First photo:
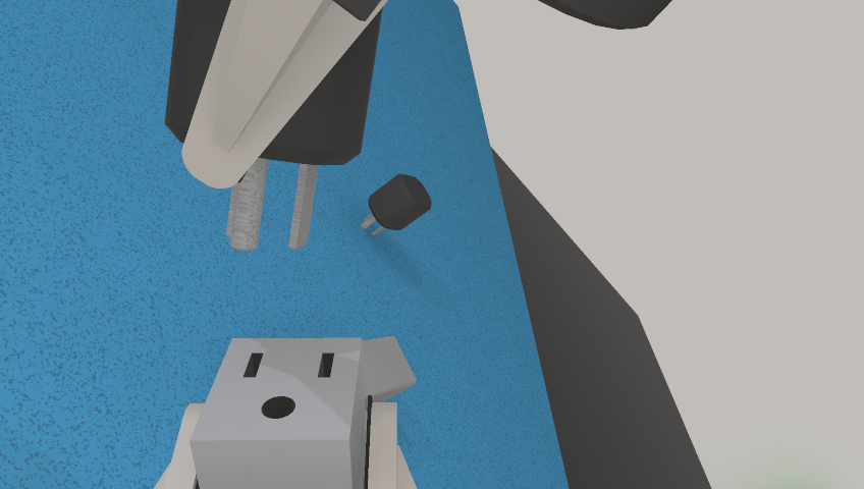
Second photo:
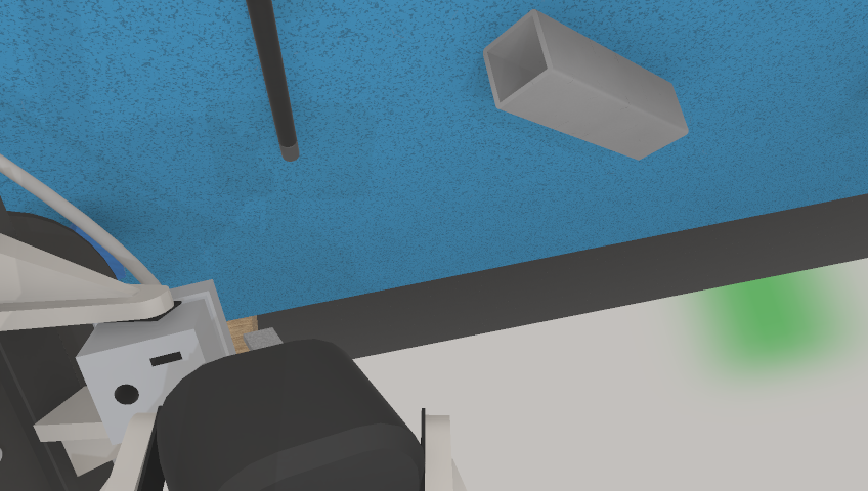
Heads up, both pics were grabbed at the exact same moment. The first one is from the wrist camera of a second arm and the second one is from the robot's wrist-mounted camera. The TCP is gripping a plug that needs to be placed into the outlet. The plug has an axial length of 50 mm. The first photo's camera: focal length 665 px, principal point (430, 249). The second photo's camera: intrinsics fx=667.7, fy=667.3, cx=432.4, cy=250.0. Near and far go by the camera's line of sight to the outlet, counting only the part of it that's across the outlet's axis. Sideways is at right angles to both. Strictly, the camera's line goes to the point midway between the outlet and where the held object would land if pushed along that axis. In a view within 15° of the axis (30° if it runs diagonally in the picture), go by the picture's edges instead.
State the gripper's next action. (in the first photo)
Tilt the plug's back end 14° to the left and 15° nearer to the camera, pivoting on its tip. Roll it 12° anticlockwise, as seen from its back end. Move the plug 1.9 mm to the right and 24.0 mm nearer to the camera. Then slide it straight in.
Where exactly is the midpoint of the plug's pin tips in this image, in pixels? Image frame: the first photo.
(256, 244)
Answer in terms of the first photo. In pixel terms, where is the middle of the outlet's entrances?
(284, 383)
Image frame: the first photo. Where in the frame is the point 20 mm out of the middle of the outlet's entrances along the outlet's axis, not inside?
(272, 281)
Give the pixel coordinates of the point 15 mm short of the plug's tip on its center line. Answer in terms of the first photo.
(266, 165)
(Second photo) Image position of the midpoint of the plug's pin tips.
(235, 363)
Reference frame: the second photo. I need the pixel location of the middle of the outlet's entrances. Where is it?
(152, 388)
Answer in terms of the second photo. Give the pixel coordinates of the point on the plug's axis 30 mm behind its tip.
(281, 449)
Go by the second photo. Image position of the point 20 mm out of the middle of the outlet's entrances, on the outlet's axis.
(132, 437)
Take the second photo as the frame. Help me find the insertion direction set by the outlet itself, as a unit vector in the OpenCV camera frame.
[-0.19, -0.31, 0.93]
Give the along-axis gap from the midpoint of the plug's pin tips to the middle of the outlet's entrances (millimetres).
14.6 mm
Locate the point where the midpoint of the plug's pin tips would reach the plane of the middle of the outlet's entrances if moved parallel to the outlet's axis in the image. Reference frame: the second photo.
(240, 334)
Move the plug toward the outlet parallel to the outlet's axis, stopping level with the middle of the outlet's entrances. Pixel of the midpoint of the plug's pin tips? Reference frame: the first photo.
(264, 310)
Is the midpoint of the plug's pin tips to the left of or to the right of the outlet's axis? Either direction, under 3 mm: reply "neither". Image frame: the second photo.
right
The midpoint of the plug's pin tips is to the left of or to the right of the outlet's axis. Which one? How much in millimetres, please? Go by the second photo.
right, 15.4 mm
